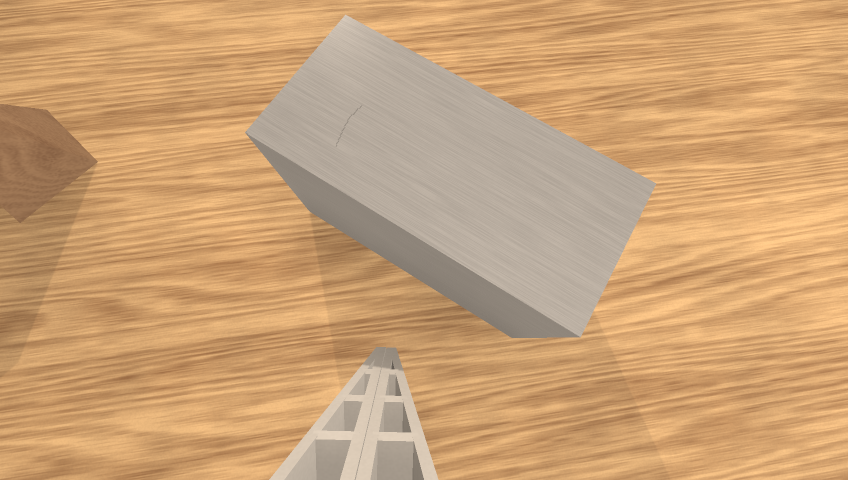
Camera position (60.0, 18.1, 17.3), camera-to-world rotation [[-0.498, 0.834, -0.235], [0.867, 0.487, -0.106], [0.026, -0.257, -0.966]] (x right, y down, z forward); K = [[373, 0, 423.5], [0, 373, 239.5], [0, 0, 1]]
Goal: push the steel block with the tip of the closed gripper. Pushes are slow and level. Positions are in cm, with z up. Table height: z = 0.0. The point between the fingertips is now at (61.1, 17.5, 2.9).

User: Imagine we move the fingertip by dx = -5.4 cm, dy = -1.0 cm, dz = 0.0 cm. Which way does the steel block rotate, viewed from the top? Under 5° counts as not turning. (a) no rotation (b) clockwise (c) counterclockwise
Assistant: a
